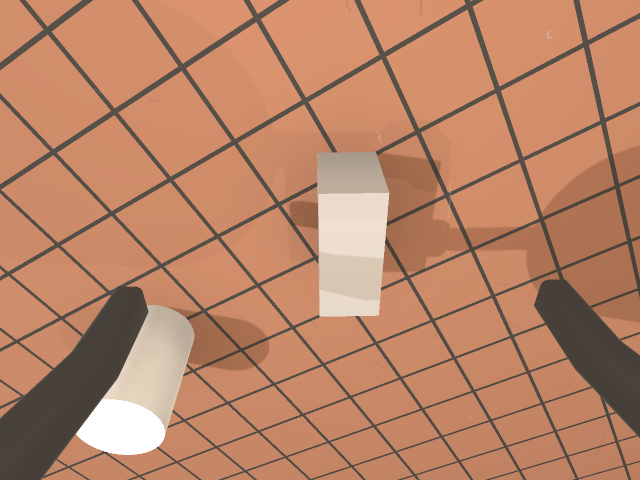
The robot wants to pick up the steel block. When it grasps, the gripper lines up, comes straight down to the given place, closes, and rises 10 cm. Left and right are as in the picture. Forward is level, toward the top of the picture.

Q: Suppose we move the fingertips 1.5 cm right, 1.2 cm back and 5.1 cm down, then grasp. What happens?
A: It's held firmly, and lifts cleanly.

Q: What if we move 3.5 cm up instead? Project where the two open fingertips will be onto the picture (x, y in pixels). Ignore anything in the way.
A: (92, 412) and (608, 402)

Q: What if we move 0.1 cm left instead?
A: (141, 301) and (533, 294)

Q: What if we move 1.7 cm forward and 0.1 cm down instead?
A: (132, 246) and (553, 240)

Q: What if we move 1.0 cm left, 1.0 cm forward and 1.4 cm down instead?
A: (119, 245) and (492, 239)
